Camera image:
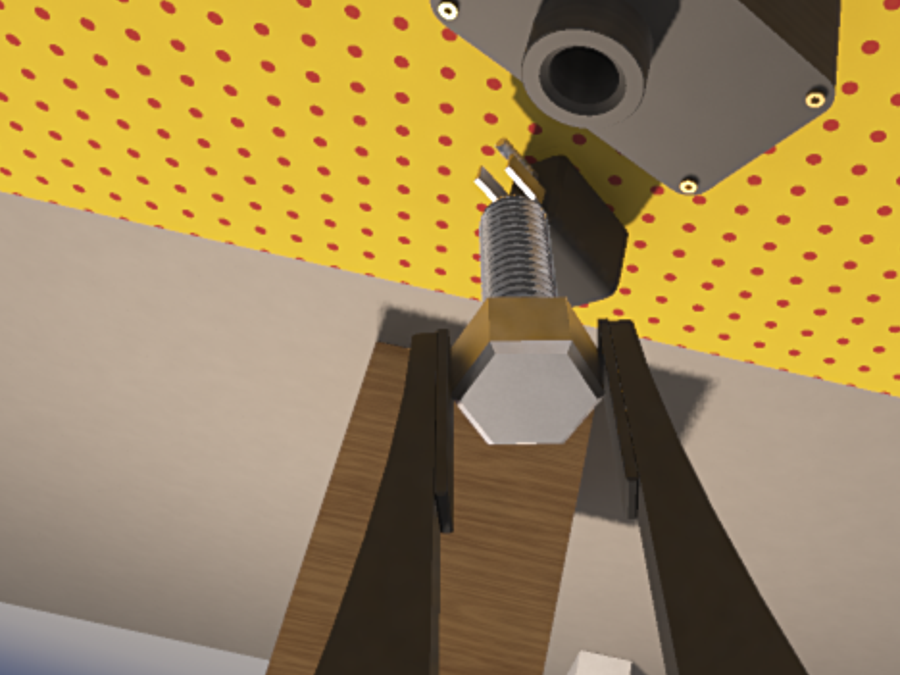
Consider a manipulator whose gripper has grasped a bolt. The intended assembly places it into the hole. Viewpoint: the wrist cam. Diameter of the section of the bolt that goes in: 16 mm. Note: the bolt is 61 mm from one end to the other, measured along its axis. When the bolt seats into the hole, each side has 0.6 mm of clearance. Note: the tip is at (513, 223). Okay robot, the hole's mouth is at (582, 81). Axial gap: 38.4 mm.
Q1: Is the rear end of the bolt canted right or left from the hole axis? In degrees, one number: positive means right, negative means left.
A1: 11

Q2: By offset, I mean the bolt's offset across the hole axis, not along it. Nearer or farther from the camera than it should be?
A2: farther

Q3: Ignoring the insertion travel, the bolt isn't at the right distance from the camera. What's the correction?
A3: Bring it closer to the camera.

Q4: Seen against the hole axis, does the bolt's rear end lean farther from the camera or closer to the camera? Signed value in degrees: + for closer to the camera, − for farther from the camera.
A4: 21

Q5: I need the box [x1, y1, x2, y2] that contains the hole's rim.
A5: [547, 52, 618, 109]

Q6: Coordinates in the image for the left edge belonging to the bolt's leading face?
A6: (482, 218)

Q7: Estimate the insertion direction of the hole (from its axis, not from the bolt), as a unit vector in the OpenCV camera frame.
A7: [0.18, -0.86, 0.48]

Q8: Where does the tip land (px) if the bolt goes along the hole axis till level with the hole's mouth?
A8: (545, 105)

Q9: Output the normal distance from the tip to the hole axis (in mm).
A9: 13 mm
